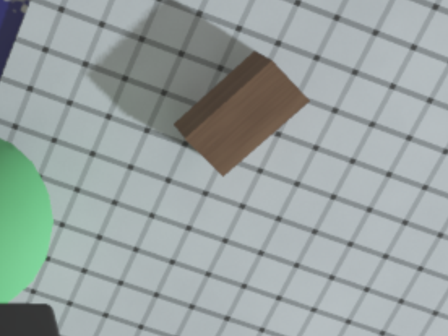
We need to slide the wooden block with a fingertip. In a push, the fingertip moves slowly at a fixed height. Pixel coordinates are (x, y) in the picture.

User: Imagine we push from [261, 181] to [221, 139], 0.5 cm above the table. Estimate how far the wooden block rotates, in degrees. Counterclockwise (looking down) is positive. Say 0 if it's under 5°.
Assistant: -38
